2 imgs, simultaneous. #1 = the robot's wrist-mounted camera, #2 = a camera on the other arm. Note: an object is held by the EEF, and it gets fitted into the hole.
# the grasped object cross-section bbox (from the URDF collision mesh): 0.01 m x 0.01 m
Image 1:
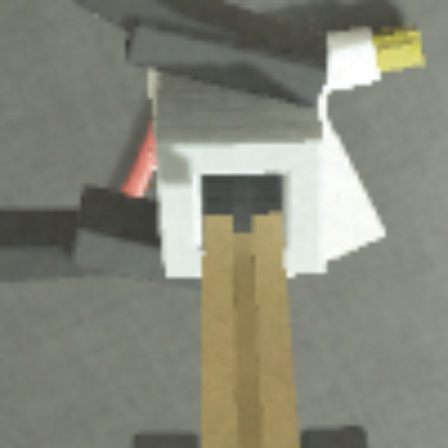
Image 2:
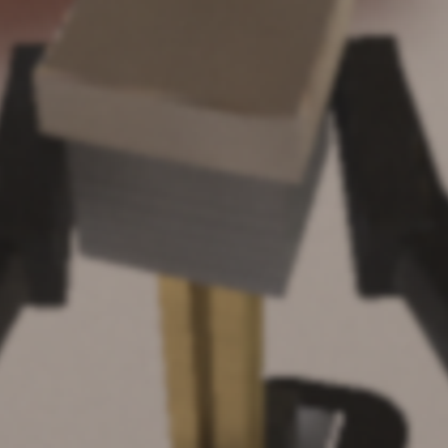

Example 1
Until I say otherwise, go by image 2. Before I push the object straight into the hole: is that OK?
Yes. It's lined up and straight, so slide it straight in.
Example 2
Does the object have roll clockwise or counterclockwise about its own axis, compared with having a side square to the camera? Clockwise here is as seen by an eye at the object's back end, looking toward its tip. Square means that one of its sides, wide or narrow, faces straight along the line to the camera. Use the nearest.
Counterclockwise
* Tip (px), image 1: x=243, y=246
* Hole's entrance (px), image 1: x=241, y=211
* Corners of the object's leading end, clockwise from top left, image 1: x=203, y=215, x=281, y=213, x=282, y=275, x=206, y=278
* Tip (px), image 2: x=211, y=251
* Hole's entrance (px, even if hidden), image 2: x=208, y=207
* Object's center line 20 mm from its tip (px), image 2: x=214, y=345
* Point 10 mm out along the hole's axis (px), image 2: x=210, y=260
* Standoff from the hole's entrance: 8.3 mm
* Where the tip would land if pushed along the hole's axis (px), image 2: x=210, y=206
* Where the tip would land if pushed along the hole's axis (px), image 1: x=242, y=211
